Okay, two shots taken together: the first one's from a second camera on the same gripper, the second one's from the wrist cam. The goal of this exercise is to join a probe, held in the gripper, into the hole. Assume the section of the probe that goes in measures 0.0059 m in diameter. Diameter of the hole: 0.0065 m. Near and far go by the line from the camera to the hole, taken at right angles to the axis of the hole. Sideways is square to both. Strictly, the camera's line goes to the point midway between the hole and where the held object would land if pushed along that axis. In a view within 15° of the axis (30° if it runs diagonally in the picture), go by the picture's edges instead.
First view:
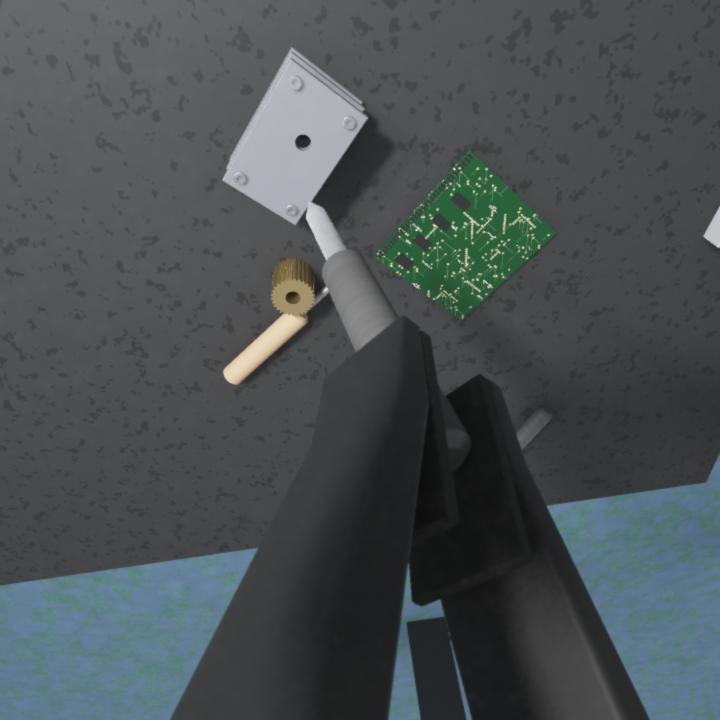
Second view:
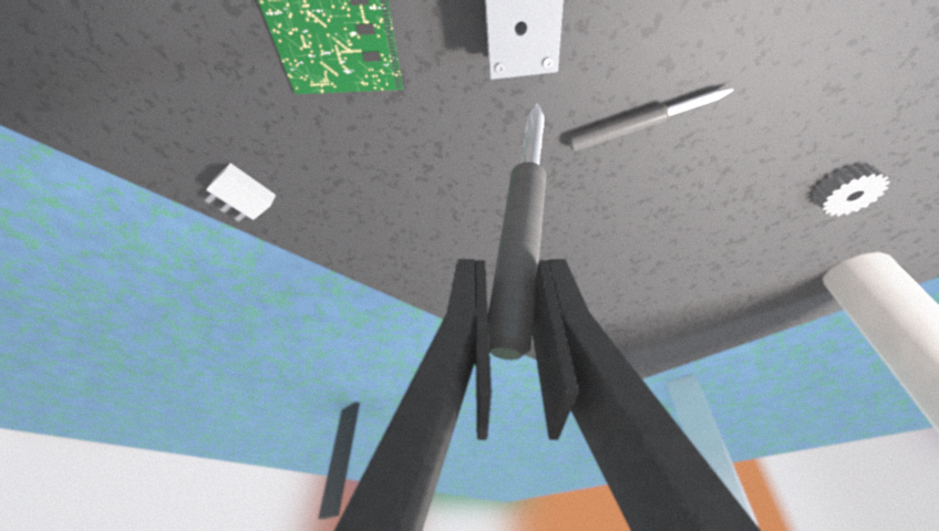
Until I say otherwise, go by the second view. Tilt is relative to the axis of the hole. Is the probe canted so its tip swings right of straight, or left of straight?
Right

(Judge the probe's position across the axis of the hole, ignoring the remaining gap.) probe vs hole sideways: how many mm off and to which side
1.1 mm, left

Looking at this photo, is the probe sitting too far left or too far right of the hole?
It's sitting too far left.

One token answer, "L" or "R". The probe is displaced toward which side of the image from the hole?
L

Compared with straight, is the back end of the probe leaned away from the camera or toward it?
Away from the camera

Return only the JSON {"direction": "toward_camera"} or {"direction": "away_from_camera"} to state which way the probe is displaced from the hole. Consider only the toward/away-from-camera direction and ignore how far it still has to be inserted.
{"direction": "away_from_camera"}

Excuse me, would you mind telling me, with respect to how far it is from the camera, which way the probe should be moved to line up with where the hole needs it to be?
Nearer the camera

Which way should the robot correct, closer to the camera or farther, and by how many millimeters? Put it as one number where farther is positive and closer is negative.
-3.6 mm
